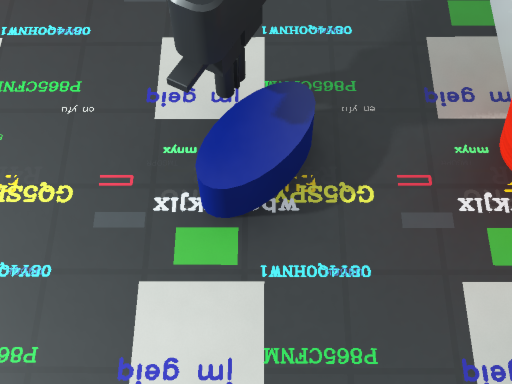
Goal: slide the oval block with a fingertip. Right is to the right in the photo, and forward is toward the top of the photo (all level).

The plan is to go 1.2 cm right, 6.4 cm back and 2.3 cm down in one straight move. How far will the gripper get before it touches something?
About 1.9 cm
